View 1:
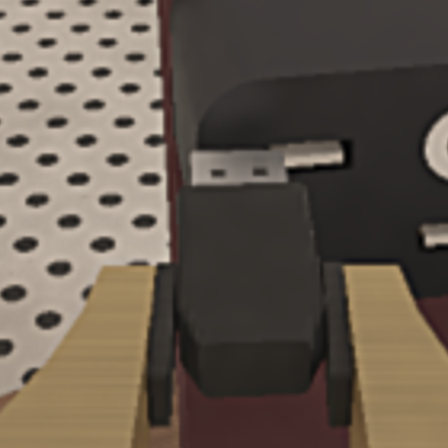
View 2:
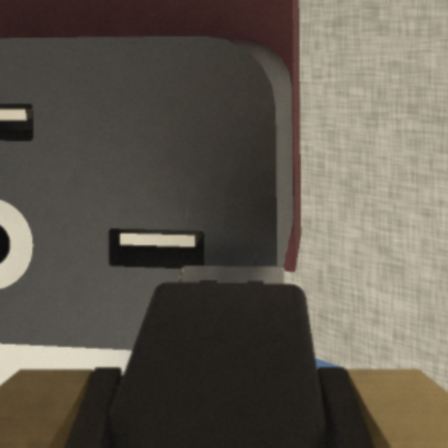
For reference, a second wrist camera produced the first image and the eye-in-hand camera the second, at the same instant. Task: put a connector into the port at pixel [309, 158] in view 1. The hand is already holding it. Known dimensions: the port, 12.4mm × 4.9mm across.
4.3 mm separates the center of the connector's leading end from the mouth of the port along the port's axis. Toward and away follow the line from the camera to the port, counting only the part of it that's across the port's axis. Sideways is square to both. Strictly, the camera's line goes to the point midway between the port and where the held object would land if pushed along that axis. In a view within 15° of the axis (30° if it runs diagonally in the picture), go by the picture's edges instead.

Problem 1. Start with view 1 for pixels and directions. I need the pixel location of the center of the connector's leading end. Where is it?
(237, 165)
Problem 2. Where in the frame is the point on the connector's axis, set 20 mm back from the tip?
(244, 251)
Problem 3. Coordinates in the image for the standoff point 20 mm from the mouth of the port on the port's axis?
(338, 246)
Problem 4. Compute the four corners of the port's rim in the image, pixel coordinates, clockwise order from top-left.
(263, 146), (354, 138), (353, 168), (263, 176)
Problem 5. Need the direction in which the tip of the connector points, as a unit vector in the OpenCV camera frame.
[-0.05, -0.49, 0.87]
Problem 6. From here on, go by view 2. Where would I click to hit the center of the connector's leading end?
(233, 284)
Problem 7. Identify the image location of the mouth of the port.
(156, 248)
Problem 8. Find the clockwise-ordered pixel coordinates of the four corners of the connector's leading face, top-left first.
(182, 265), (284, 266), (284, 303), (183, 302)
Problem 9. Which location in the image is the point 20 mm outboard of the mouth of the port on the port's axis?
(110, 302)
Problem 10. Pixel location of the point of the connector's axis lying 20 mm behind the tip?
(226, 363)
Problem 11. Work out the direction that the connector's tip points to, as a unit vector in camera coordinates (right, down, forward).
[0.05, -0.05, 1.00]
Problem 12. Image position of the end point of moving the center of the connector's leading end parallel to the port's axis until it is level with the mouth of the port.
(238, 273)
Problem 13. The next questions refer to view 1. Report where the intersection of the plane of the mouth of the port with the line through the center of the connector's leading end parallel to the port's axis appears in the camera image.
(232, 147)
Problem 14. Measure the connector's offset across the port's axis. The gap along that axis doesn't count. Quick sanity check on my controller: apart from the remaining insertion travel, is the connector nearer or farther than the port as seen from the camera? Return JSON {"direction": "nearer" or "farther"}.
{"direction": "nearer"}
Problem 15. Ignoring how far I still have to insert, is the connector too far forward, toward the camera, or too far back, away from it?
It's too far forward.
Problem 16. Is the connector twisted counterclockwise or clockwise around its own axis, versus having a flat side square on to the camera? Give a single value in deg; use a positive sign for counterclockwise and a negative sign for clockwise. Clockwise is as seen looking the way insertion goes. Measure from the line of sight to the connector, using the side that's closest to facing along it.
-4
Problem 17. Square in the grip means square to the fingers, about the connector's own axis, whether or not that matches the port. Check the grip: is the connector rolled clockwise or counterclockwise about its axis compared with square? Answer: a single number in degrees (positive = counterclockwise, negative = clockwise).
0
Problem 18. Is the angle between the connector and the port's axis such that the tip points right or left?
Right
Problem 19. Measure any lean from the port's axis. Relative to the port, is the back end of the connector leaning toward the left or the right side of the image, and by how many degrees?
Toward the left side, 4 degrees
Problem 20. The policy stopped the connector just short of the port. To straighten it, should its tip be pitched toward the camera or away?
Its tip should be pitched toward the camera.
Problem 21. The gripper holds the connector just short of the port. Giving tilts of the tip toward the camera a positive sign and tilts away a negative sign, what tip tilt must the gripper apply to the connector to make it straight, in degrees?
+4°
